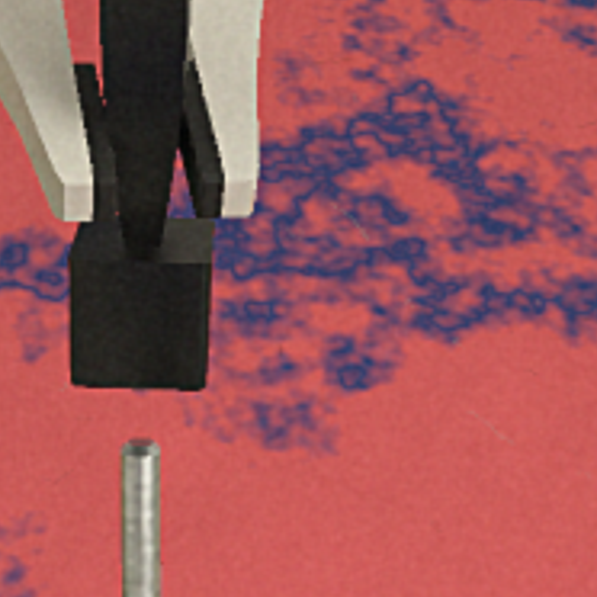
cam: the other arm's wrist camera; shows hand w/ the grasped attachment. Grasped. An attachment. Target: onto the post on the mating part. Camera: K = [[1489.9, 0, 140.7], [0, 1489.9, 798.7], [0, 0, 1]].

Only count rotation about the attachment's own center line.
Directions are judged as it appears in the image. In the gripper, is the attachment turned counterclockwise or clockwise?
Clockwise
